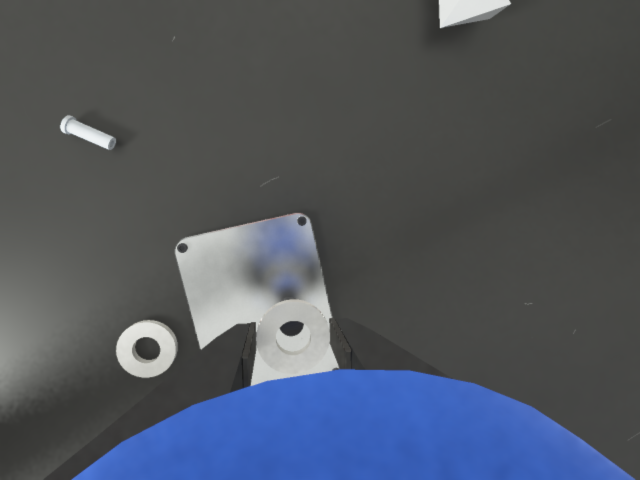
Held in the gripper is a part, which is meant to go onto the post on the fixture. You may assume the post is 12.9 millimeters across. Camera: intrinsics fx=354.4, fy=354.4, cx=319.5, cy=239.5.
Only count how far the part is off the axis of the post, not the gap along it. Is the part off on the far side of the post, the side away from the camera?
No
